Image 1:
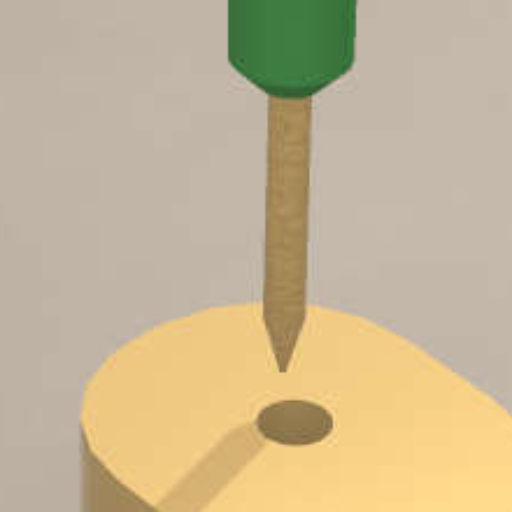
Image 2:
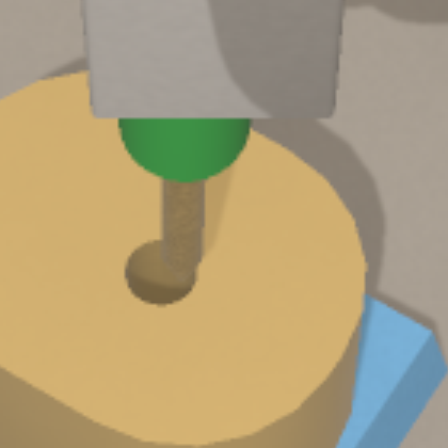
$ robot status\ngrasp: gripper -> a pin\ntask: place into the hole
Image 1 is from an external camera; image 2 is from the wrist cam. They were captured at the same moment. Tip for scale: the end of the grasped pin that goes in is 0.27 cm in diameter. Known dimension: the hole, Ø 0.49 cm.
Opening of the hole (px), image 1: [294, 422]
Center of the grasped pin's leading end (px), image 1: [282, 371]
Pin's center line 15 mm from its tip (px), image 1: [288, 167]
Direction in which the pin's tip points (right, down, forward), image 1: [-0.02, 0.85, 0.53]
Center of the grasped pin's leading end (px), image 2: [181, 278]
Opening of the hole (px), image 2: [161, 272]
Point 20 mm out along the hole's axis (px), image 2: [155, 121]
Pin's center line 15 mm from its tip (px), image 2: [183, 179]
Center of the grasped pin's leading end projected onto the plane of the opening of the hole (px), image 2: [182, 295]
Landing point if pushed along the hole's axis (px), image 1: [281, 402]
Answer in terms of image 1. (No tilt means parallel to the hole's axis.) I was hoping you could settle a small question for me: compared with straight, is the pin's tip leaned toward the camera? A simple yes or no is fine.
Yes
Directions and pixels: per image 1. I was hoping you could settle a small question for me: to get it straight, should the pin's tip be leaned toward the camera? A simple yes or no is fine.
No
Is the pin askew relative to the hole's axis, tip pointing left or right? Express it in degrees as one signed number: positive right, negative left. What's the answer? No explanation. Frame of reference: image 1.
0
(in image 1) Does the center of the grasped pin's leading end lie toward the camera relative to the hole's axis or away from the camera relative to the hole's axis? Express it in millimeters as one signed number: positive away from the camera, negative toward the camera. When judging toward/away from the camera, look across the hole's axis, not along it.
2
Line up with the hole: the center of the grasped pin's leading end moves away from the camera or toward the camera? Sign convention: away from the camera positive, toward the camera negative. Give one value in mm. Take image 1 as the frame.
-2
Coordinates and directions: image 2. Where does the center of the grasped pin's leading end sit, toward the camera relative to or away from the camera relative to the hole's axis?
Toward
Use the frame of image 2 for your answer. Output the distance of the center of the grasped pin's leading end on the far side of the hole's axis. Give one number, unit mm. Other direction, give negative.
-2
